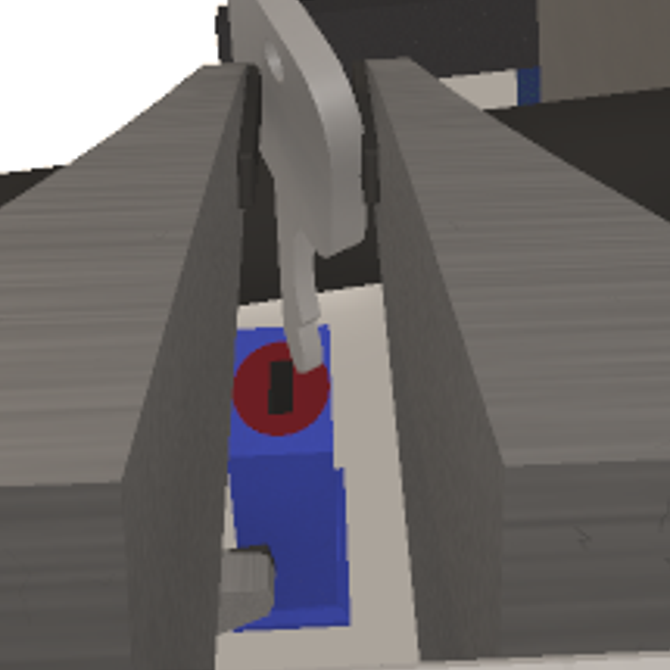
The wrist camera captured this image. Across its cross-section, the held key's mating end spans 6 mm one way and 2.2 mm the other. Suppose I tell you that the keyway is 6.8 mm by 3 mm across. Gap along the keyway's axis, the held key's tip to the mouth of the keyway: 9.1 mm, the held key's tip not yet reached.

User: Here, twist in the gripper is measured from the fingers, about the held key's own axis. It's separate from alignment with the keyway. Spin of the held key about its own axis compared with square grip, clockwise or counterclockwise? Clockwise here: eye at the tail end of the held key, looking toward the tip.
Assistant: counterclockwise
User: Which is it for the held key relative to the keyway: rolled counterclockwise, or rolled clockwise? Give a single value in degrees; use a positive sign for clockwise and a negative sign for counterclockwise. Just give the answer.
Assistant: -25
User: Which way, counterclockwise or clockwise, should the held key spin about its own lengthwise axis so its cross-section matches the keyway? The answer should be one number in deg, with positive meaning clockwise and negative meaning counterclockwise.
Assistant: +25
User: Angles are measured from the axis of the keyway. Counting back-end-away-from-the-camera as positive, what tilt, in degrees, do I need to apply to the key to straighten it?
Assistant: 6 degrees
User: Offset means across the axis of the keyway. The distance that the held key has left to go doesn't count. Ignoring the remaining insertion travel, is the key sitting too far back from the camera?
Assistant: No.
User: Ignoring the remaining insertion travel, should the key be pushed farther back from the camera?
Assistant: Yes.
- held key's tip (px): (303, 361)
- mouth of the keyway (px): (281, 386)
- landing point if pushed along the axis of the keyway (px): (306, 409)
